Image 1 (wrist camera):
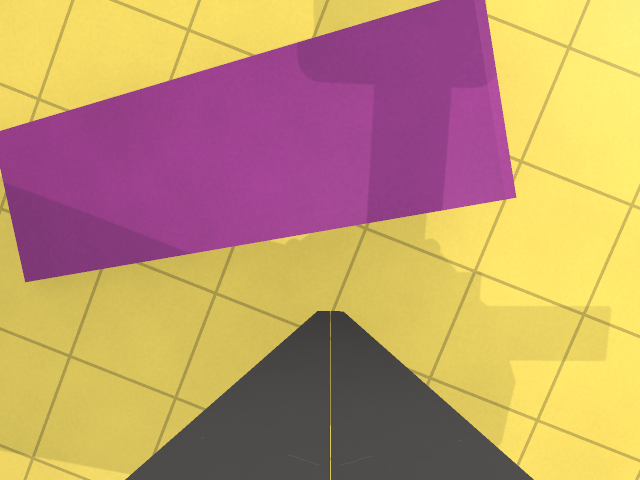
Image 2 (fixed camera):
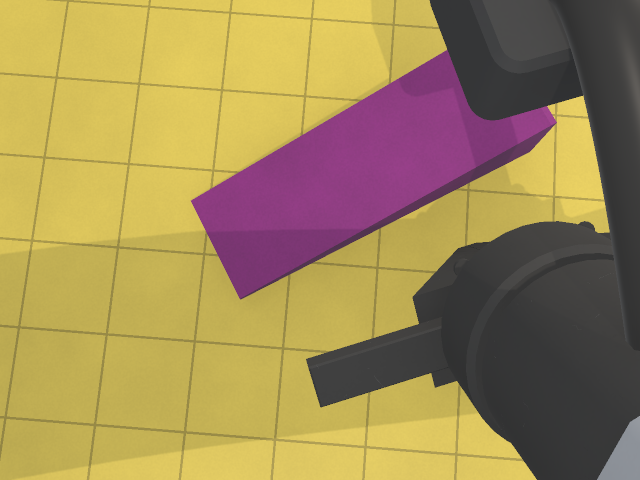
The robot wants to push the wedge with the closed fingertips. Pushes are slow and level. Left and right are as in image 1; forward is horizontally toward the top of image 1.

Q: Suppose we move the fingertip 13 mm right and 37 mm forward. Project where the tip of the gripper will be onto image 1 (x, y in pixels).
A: (383, 171)

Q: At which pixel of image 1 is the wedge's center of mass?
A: (288, 151)

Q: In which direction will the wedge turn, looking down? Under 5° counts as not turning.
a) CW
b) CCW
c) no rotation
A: b

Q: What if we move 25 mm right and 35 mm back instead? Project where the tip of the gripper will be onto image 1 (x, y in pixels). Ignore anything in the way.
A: (428, 458)

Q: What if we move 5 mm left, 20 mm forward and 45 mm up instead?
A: (294, 256)

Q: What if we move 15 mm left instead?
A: (272, 319)
